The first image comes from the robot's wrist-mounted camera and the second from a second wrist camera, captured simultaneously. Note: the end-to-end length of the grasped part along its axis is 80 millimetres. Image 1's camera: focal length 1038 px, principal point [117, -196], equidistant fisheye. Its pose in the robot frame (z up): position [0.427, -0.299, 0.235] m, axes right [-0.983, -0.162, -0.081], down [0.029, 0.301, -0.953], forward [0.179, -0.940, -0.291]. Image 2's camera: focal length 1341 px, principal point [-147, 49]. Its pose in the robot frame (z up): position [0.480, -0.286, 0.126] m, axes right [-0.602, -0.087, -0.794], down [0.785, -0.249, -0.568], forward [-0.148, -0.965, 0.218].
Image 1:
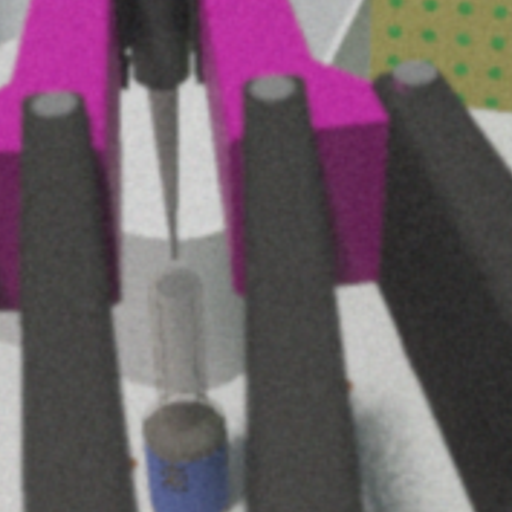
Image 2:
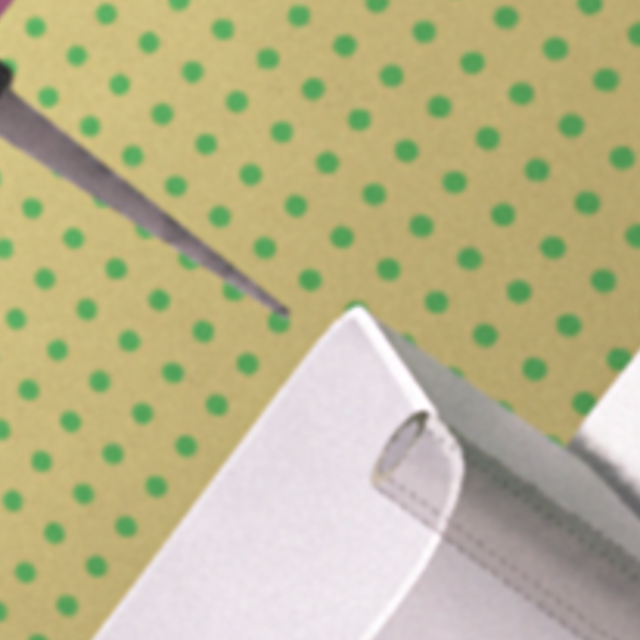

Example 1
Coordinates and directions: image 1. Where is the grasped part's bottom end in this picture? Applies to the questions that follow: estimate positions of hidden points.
[175, 258]
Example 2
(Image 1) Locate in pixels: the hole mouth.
[174, 285]
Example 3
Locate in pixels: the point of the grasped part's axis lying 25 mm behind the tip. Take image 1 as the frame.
[167, 153]
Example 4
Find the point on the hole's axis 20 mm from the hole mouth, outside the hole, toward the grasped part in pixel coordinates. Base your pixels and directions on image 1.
[169, 213]
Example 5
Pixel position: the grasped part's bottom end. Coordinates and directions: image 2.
[288, 315]
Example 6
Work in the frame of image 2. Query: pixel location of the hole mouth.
[398, 447]
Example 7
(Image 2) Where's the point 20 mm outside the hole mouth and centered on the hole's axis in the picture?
[254, 343]
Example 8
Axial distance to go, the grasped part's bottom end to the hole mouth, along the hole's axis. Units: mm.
20.7 mm
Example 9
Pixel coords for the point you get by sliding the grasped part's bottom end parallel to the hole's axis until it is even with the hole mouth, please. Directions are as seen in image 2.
[451, 430]
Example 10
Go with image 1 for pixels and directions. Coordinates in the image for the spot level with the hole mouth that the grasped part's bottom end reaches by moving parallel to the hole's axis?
[180, 333]
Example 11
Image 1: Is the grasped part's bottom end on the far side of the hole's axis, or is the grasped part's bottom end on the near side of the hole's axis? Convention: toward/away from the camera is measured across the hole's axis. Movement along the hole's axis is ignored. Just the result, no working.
Near side
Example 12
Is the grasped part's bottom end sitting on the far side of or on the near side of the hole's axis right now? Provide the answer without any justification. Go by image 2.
Near side
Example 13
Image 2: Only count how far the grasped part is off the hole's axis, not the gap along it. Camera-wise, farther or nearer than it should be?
Nearer
